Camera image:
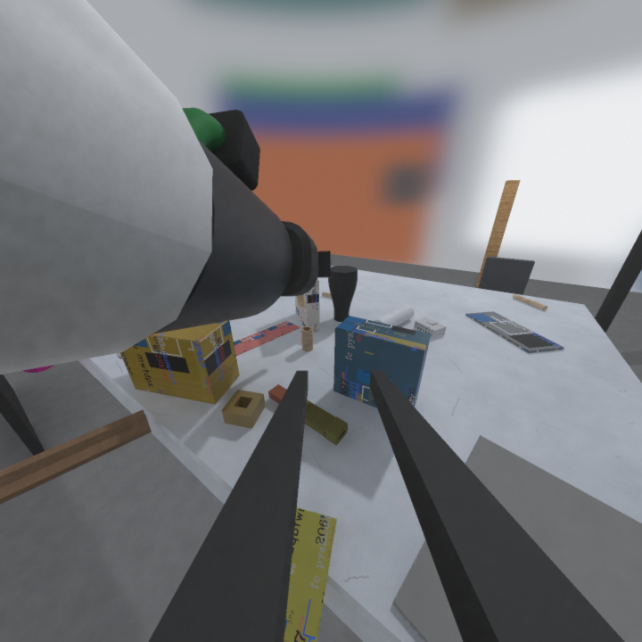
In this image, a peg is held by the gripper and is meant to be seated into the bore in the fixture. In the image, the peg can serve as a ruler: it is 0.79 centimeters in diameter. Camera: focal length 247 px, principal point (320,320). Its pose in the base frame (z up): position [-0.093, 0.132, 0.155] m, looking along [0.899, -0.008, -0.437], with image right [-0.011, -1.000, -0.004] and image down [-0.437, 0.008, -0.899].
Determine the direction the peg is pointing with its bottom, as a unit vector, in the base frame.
[0.17, -0.10, -0.98]
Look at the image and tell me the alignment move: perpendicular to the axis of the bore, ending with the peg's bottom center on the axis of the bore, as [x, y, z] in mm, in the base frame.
[-1.6, -4.8, 0.0]
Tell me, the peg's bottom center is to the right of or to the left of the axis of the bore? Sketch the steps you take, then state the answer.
Bottom at (302,305), bore at (307,328)
Gap along the axis ≈ 26.9 mm
Pushed straight in, it lands at (302,328)
Its miss has a component of 4.2 px left
Scale that way ≈ 0.89 px/mm
Offset = 4.2 / 0.89 = 4.7 mm
Answer: left
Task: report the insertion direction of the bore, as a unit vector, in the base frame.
[0.00, 0.00, -1.00]
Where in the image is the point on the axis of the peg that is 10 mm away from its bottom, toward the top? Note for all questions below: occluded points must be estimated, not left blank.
(300,297)
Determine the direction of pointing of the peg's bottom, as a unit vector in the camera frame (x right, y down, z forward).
[0.10, 0.80, 0.59]
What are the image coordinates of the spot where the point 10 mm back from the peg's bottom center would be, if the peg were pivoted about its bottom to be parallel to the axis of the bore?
(301,297)
